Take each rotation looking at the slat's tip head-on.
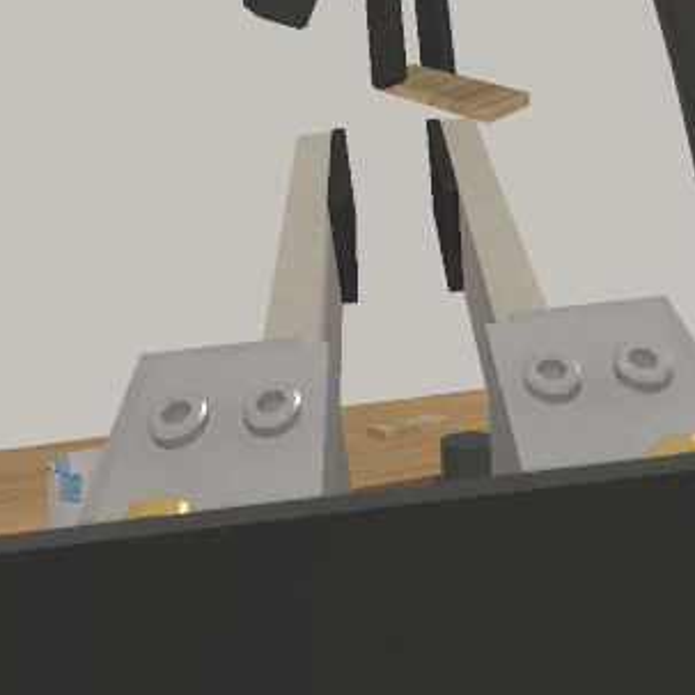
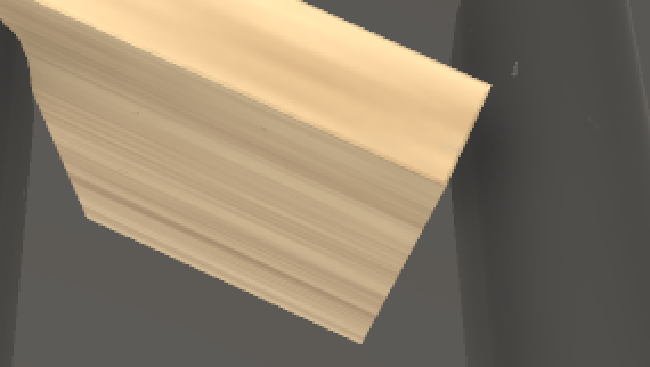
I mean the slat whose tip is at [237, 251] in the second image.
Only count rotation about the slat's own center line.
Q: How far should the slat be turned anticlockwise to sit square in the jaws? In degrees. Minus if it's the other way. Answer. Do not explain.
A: -24.9
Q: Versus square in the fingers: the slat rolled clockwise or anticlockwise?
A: anticlockwise
